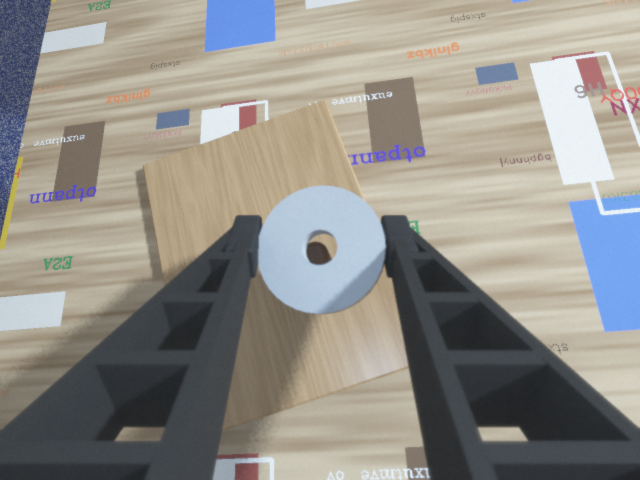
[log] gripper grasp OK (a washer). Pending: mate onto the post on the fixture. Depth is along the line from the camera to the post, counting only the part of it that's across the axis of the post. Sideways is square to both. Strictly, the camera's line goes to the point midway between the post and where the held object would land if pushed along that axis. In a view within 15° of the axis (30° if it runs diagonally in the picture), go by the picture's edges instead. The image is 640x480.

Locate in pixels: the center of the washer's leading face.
(322, 251)

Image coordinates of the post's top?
(313, 253)

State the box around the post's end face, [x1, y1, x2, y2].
[305, 245, 322, 261]

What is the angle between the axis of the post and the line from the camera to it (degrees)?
19°

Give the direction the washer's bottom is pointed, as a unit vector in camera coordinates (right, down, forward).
[0.18, 0.23, 0.96]

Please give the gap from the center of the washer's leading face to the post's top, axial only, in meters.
0.006 m

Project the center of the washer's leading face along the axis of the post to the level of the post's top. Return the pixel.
(325, 255)

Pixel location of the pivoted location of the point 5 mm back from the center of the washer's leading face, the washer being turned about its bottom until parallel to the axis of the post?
(320, 246)

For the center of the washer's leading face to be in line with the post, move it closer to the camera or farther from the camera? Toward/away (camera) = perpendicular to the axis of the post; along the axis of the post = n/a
Farther

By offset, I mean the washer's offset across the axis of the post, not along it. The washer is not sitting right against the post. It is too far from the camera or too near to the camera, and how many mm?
Too near to the camera, by 3 mm.

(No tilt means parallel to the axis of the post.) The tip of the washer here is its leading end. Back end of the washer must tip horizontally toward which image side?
Right

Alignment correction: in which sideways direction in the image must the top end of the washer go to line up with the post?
Right
